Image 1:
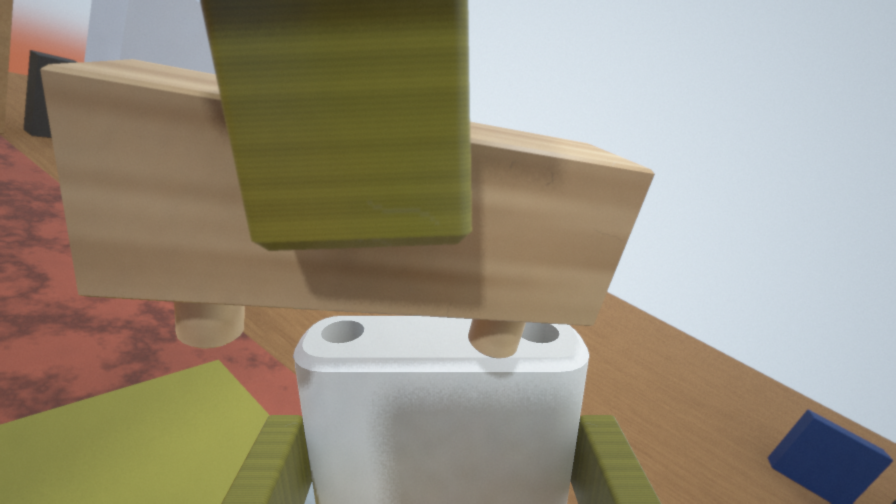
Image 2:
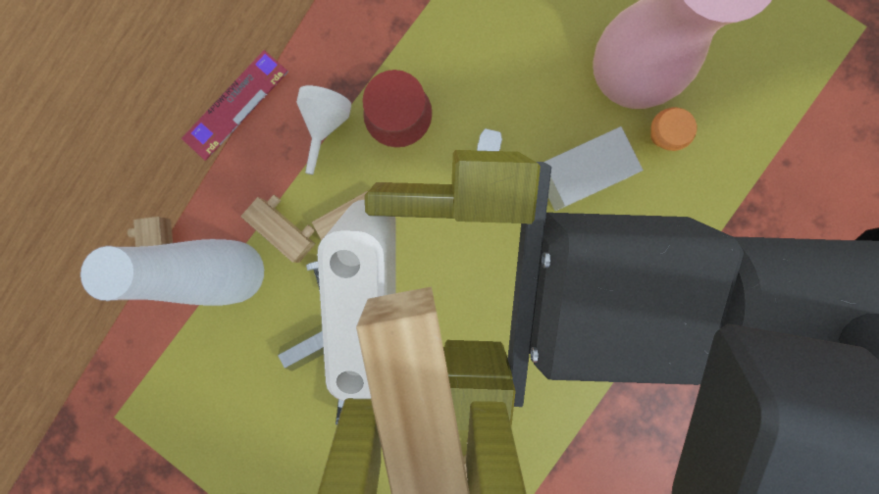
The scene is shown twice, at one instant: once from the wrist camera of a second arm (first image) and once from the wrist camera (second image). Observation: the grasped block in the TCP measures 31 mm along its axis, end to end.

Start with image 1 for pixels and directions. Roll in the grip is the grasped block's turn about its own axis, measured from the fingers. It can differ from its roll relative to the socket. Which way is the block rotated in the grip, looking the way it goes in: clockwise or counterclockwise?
counterclockwise
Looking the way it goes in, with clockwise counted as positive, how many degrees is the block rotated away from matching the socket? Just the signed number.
-11
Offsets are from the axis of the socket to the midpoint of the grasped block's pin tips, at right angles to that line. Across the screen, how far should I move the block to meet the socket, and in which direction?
12.8 mm to the right
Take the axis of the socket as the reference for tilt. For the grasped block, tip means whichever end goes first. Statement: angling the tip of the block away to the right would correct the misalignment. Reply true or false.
true
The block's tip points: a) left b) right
a
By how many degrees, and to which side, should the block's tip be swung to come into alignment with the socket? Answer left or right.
11 degrees, right
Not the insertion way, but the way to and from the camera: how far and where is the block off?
20.8 mm too close to the camera
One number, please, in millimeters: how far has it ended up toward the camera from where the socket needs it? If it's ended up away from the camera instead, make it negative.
+20.8 mm
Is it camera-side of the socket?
Yes.
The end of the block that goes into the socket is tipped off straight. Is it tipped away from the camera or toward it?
away
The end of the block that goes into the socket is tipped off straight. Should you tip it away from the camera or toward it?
toward
